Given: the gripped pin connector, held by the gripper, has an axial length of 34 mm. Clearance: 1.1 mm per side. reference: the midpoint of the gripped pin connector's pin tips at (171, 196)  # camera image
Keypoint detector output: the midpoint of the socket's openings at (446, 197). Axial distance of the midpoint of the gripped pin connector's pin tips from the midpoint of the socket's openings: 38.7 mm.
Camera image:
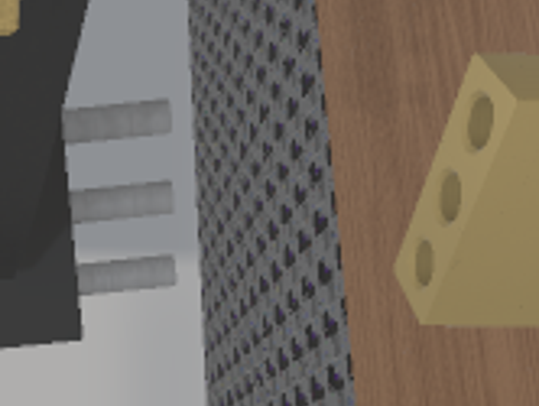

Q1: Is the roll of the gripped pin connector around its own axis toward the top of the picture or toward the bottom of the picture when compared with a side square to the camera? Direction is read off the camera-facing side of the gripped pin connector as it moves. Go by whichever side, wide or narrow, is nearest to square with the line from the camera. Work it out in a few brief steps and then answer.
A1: Across its leading end, its midline runs from (168, 100) to (174, 282)
Square to the camera, that would run from (162, 96) to (180, 295)
So it's rolled about 25° toward the bottom of the picture
Final answer: Down

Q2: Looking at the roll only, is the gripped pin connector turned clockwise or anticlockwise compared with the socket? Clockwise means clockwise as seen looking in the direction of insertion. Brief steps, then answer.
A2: Across its leading end, its midline runs from (168, 100) to (174, 282)
Matched to the socket, that would run from (171, 108) to (171, 272)
So it's rolled about 11° anticlockwise
Final answer: Anticlockwise

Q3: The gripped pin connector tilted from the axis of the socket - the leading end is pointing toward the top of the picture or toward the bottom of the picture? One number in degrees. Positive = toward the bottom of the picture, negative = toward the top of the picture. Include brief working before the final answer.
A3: Leading end at (171, 196)
10 mm back along its center line: (101, 204)
If it were straight, that would be at (101, 195)
The difference has a component of 8.7 px toward the bottom of the picture
At about 7.05 px/mm, that's 8.7 / 7.05 = 1.2 mm
Its tail end leans asin(1.2 / 10) = 7° that way, so its leading end points toward the top of the picture
Final answer: -7

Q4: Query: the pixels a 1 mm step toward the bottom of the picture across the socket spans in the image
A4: 7.1

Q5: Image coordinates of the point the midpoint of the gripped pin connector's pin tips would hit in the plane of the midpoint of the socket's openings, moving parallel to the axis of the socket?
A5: (439, 201)
